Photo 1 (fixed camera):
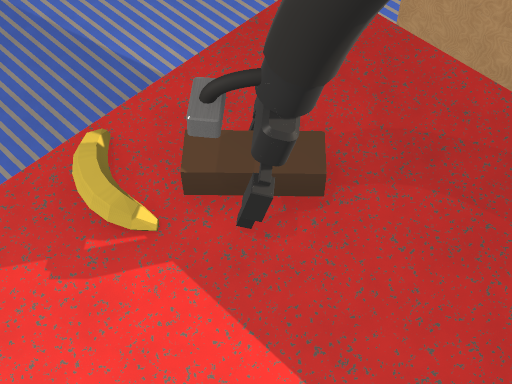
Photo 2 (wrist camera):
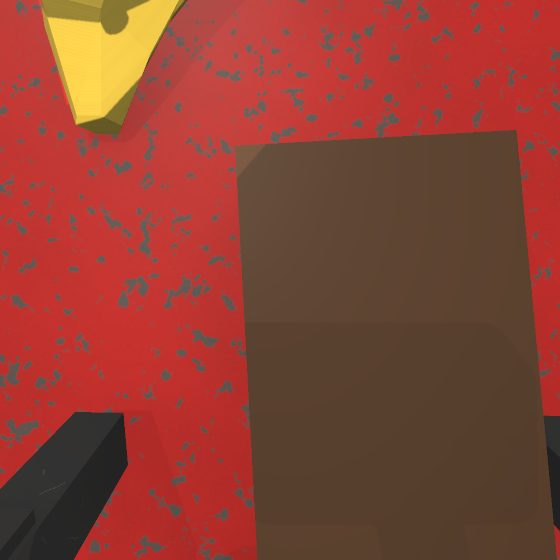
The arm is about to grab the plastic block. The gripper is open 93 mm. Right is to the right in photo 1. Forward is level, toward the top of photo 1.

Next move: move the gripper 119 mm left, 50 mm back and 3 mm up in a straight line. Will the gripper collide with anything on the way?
Yes
